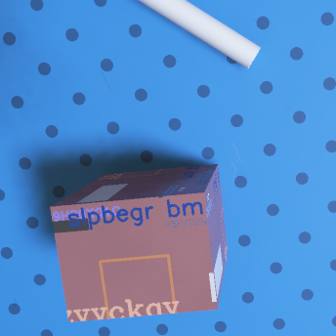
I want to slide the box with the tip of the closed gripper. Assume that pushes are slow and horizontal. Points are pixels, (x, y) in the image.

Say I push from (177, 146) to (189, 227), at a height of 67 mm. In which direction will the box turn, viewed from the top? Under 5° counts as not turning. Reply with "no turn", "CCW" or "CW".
CW
